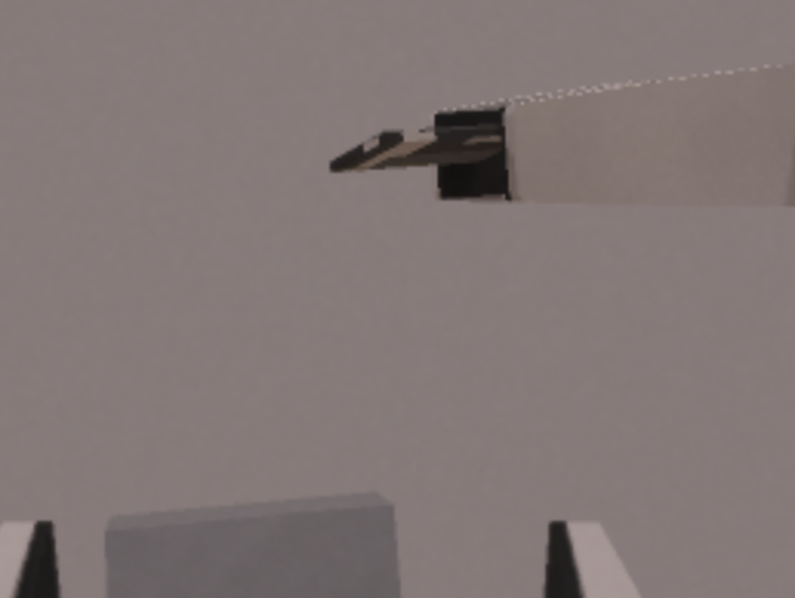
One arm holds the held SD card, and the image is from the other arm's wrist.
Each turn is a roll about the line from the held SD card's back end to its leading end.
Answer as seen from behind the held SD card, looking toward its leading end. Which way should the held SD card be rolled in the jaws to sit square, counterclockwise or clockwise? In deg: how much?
Counterclockwise, 12°
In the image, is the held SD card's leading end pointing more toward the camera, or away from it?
Toward
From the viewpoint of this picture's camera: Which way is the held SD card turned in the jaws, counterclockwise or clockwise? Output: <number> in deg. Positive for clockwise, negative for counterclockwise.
-12
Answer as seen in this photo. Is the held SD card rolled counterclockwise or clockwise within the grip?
Counterclockwise
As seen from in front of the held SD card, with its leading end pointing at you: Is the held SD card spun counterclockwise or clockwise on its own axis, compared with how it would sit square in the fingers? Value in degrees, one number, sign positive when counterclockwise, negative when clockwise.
12
